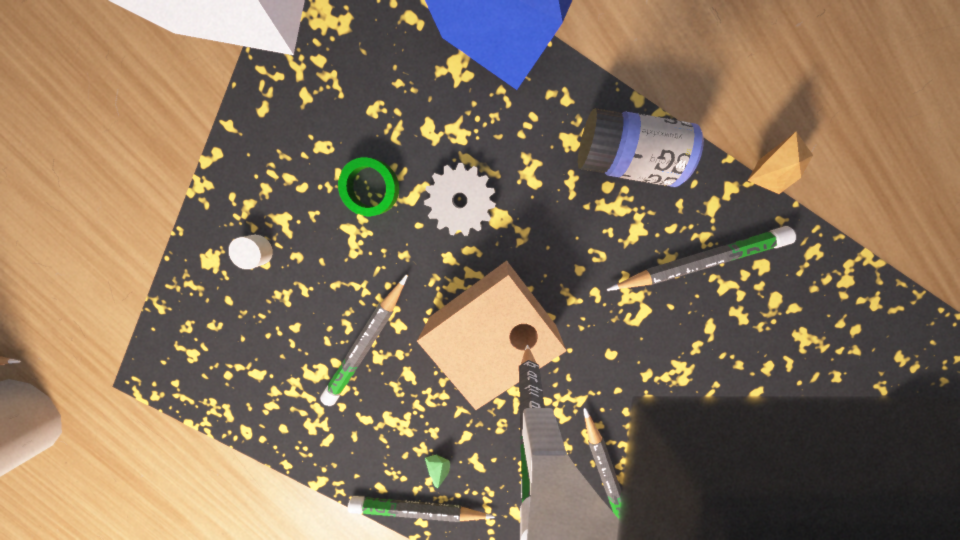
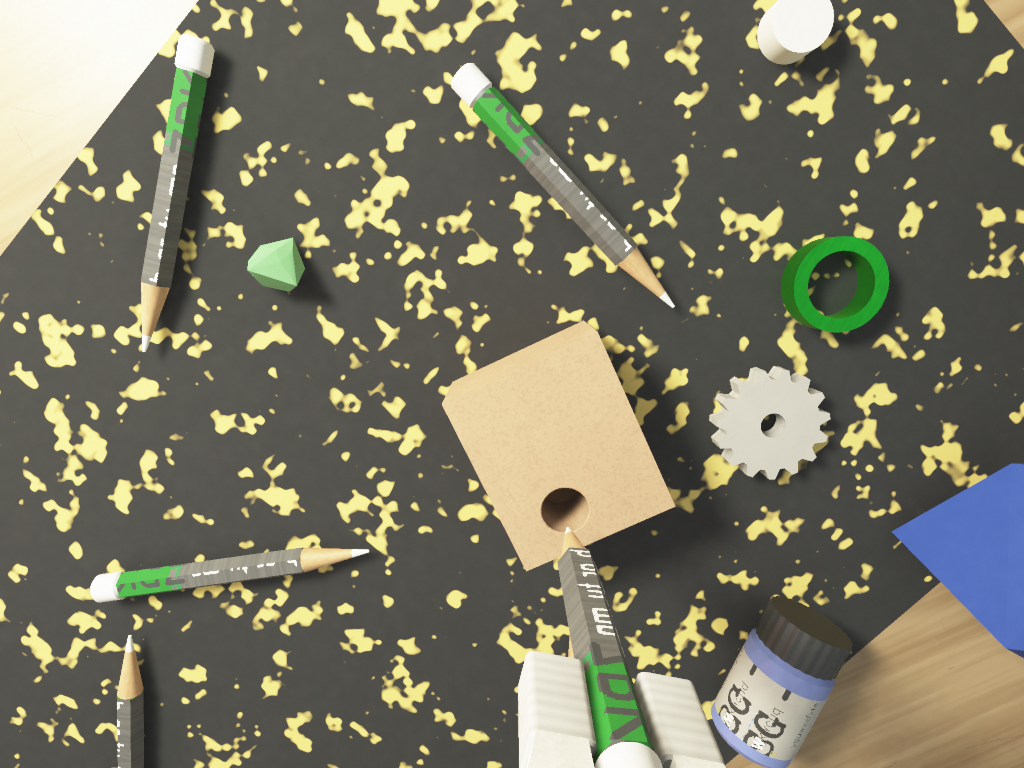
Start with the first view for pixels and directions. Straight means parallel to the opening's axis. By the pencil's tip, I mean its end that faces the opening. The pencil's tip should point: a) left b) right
a
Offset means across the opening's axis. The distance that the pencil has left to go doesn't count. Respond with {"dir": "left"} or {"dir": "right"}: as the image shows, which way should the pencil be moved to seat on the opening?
{"dir": "left"}
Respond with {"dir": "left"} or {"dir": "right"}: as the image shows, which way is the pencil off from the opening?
{"dir": "right"}
